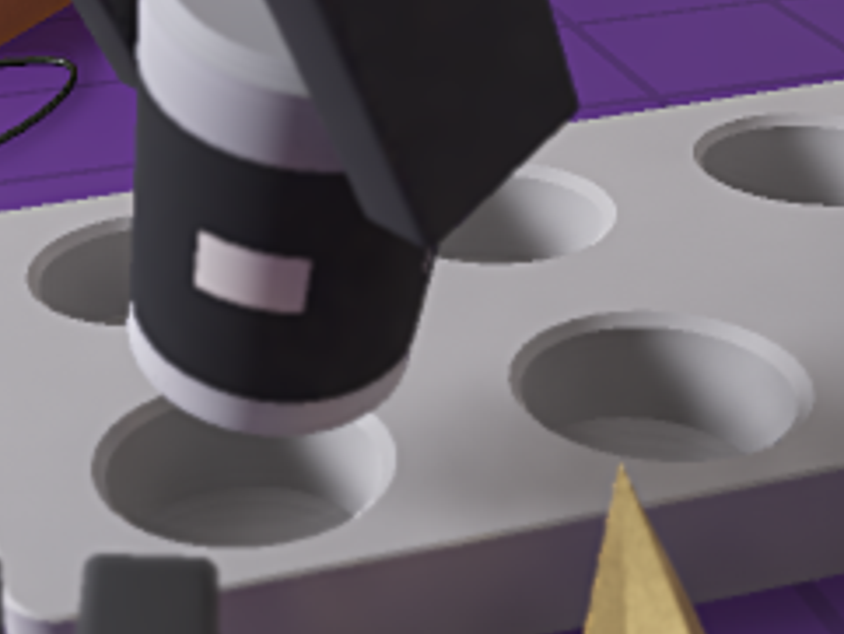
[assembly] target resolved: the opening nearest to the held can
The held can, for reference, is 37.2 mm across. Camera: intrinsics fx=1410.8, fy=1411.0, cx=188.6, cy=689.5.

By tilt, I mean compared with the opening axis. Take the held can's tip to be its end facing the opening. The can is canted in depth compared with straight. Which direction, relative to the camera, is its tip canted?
Away from the camera
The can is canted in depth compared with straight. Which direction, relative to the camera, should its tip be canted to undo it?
Toward the camera
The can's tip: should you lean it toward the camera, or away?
toward
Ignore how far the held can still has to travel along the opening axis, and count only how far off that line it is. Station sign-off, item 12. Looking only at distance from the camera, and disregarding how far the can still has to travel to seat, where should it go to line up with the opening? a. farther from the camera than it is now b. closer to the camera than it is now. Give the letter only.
b
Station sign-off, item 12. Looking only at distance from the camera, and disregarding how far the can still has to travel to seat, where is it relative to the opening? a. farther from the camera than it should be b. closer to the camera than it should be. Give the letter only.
a
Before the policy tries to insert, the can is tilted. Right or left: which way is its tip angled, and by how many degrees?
Left, 7 degrees
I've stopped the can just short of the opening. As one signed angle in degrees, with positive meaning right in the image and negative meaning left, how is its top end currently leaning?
7°
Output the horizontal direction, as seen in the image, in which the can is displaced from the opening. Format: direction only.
right
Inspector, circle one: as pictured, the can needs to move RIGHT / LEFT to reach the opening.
Left
